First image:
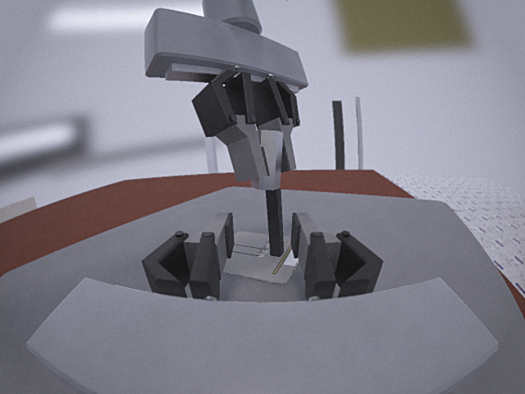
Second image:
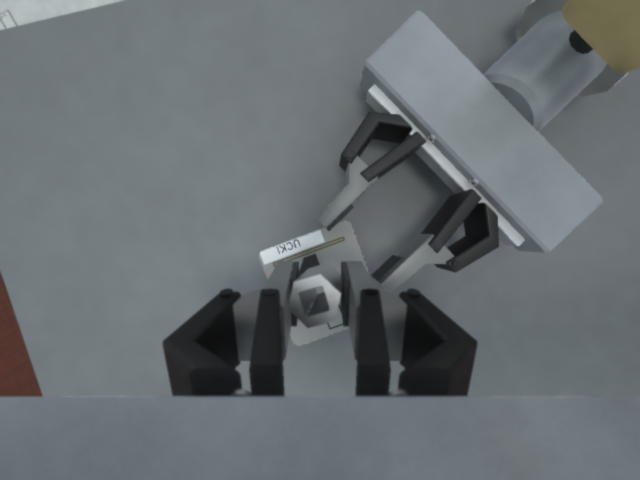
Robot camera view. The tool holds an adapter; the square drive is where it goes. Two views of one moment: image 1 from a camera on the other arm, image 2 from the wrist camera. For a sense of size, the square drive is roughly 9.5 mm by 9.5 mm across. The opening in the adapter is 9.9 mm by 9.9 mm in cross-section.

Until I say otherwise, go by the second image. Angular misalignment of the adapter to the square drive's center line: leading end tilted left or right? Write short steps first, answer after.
Leading end at (323, 282)
30 mm back along its center line: (317, 295)
If it were straight, that would be at (324, 300)
The difference has a component of 7.5 px left
At about 2.41 px/mm, that's 7.5 / 2.41 = 3.1 mm
Its back end leans asin(3.1 / 30) = 6° that way, so its leading end points right
Final answer: Right
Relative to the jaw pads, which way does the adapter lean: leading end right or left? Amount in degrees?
Right, 6°
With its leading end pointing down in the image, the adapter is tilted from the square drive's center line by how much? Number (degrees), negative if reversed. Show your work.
Leading end at (323, 282)
30 mm back along its center line: (317, 295)
If it were straight, that would be at (324, 300)
The difference has a component of 5.0 px up in the image
At about 2.35 px/mm, that's 5.0 / 2.35 = 2.1 mm
Its back end leans asin(2.1 / 30) = 4° that way, so its leading end points down in the image
Final answer: 4
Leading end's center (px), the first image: (265, 187)
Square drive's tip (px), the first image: (273, 188)
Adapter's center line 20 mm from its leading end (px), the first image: (266, 160)
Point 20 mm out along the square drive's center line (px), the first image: (271, 161)
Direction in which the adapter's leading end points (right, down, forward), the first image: [-0.05, 0.97, 0.23]
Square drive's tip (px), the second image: (308, 280)
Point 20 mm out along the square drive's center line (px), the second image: (306, 291)
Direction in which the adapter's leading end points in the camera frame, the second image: [0.10, -0.03, 0.99]
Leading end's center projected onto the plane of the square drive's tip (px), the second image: (323, 281)
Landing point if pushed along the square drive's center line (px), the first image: (265, 190)
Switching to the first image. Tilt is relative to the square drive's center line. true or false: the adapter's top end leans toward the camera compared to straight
false
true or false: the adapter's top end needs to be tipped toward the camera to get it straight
true
